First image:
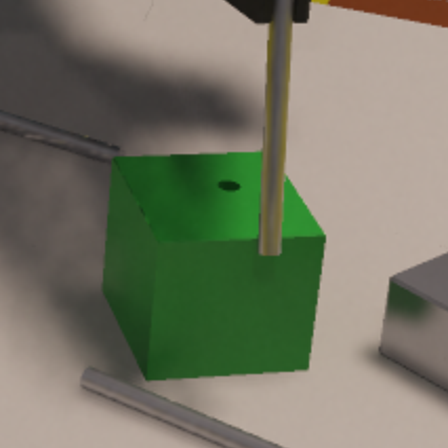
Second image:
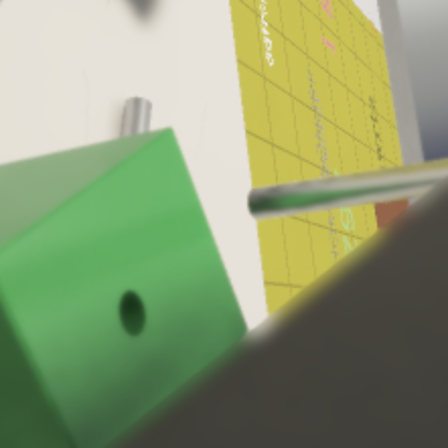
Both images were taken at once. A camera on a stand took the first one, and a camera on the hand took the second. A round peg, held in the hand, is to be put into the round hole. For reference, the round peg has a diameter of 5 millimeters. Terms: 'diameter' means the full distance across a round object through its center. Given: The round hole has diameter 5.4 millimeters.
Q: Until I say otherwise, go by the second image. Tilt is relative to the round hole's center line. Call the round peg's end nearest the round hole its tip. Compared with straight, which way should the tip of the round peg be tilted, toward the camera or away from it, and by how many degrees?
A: Toward the camera, 10°
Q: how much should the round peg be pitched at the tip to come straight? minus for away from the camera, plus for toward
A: +10°
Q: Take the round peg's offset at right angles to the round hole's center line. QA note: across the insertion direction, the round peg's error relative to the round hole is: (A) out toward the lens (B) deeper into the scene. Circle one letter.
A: B
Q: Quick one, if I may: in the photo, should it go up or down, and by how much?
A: Down, 10.8 mm
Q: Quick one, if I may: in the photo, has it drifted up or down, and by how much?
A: Up, 10.8 mm
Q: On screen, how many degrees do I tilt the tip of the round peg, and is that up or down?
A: 4°, down
